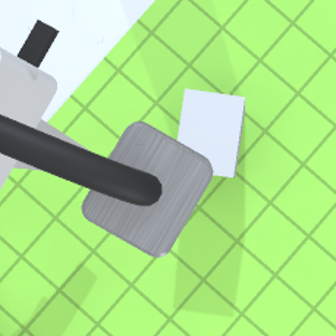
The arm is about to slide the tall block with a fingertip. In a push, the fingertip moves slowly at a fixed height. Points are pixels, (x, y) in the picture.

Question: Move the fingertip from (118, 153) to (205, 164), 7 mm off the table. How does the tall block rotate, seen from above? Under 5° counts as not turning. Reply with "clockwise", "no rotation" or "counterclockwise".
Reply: counterclockwise
